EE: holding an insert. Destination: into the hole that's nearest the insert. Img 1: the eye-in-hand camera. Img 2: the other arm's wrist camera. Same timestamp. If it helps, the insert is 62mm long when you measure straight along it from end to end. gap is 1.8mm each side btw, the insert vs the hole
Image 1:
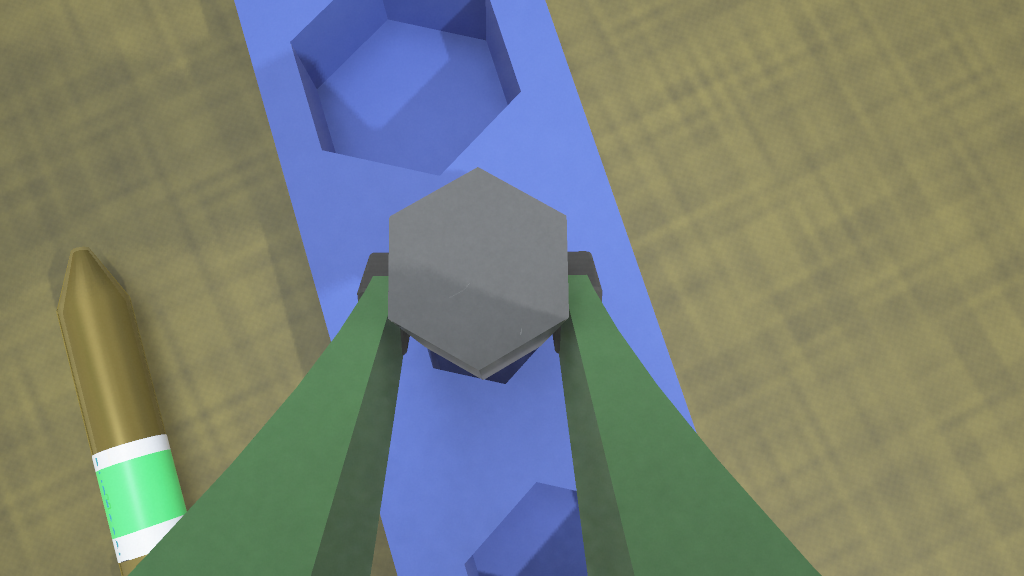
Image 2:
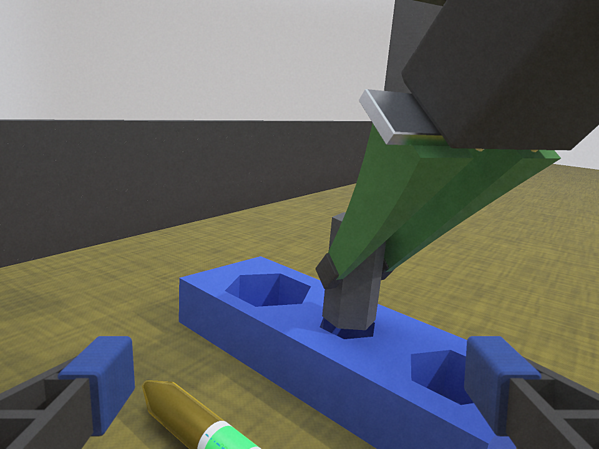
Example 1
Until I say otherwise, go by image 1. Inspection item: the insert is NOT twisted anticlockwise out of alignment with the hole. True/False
True
